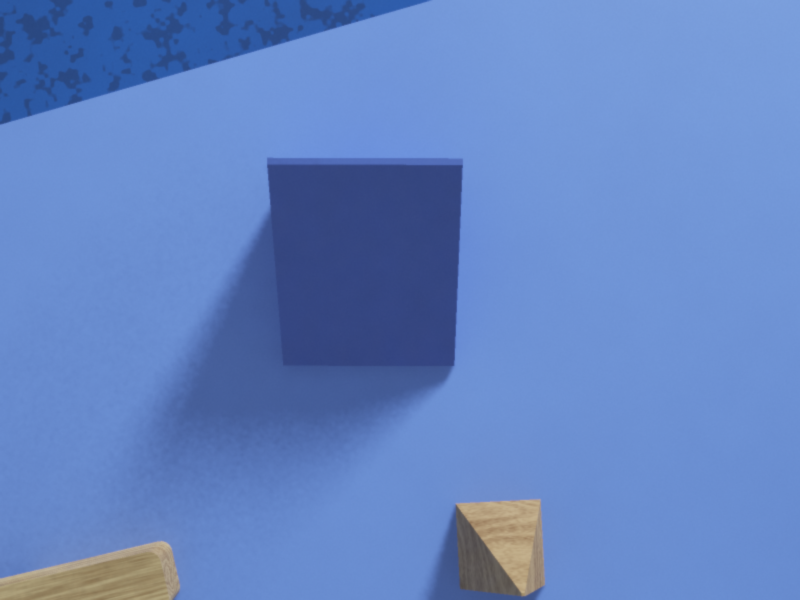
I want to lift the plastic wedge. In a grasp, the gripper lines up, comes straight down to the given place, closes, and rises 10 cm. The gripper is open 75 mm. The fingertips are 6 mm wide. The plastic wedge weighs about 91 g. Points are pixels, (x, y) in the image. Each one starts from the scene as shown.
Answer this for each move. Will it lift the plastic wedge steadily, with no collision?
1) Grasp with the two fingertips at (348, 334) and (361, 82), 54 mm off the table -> No.
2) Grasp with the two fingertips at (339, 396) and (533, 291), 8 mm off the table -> No.
